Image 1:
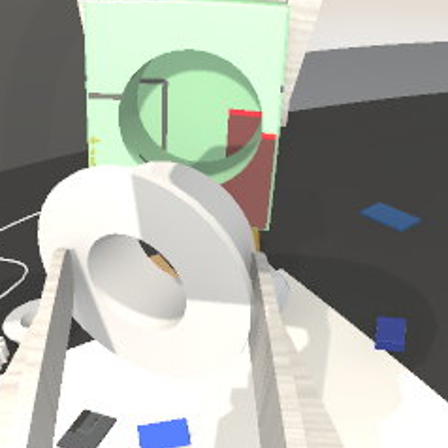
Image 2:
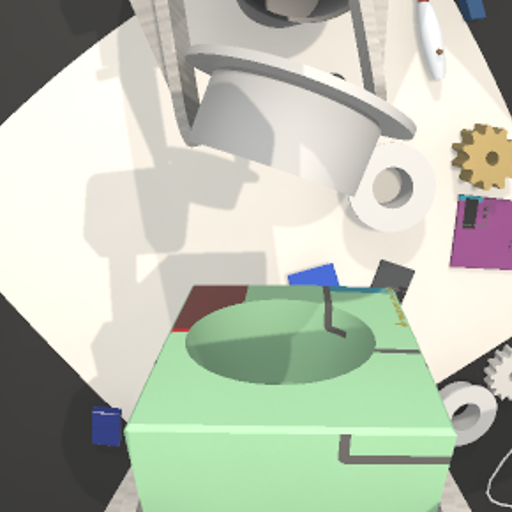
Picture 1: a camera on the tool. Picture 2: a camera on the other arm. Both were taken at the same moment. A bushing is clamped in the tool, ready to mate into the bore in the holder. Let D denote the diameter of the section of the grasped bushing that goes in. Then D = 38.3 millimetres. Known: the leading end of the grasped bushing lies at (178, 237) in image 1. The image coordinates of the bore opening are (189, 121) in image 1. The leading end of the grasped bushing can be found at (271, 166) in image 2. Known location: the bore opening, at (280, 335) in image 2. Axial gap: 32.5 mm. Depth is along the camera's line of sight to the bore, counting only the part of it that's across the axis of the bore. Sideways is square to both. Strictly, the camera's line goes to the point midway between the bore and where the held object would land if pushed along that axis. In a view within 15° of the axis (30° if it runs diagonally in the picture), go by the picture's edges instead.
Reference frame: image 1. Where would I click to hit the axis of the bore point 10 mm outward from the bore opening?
(184, 131)

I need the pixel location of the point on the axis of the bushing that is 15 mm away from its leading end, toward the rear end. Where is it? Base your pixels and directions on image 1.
(144, 273)

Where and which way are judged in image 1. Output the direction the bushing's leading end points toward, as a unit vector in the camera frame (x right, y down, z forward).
[0.48, -0.57, 0.66]

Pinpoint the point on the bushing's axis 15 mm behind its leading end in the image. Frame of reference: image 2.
(296, 104)

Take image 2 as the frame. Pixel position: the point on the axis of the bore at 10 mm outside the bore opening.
(280, 290)

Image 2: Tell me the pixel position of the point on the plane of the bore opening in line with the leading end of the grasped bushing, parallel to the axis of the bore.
(271, 301)

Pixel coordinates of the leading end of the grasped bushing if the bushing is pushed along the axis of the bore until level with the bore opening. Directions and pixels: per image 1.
(196, 185)

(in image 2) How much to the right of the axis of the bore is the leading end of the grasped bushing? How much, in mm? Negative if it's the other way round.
-2.0

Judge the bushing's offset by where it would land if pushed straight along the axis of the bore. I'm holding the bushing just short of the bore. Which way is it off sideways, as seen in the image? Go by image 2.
Left.

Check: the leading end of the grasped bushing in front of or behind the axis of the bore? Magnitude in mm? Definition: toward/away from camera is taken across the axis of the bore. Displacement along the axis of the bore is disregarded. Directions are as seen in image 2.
Behind, 18.7 mm

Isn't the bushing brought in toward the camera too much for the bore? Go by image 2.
No

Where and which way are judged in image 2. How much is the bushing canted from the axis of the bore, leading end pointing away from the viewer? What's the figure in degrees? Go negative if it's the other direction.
-7

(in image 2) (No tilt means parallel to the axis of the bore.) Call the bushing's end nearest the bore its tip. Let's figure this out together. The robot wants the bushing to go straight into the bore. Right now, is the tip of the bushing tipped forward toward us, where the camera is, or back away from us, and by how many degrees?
Forward toward us, 7 degrees.

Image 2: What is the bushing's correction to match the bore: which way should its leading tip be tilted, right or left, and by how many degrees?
Right, 20 degrees

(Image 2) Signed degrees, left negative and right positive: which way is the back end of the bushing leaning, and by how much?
+20°
